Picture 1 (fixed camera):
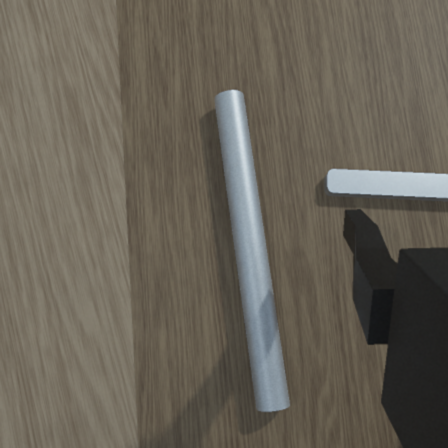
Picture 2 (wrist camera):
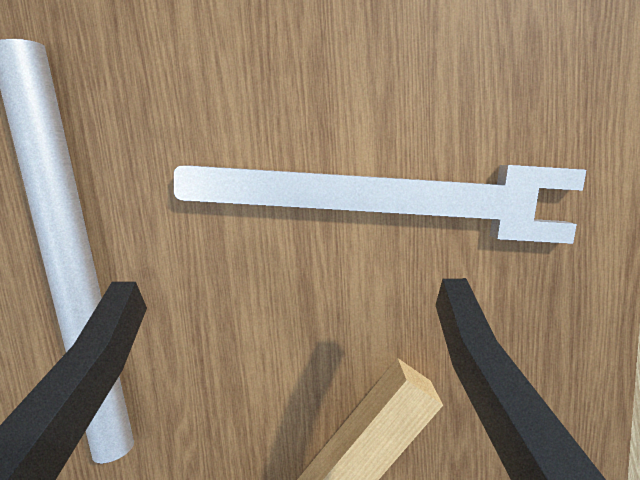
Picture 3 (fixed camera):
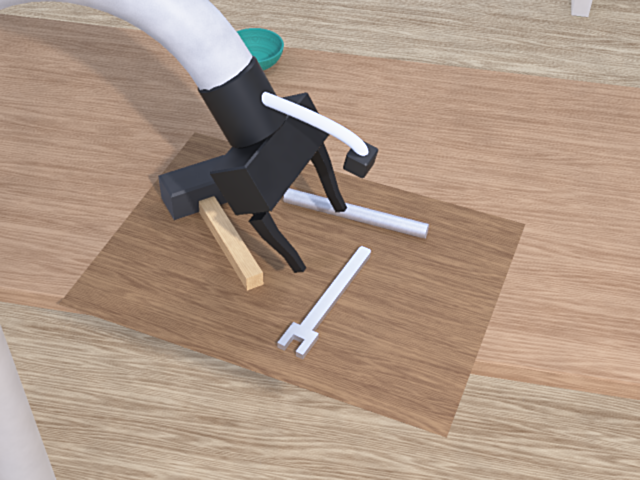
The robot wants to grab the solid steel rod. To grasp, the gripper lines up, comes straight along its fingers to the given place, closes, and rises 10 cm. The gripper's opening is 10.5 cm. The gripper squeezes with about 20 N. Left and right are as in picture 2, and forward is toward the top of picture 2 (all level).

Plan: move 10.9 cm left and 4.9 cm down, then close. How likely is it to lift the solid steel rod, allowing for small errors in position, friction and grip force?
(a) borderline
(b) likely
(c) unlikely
b

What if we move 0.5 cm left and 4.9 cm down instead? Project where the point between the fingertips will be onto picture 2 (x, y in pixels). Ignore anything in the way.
(286, 260)

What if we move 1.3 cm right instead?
(327, 293)

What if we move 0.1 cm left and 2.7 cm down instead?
(291, 273)

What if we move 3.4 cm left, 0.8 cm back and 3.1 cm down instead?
(217, 290)

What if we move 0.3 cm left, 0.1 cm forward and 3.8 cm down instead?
(288, 264)

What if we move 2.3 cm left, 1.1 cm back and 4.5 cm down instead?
(246, 285)
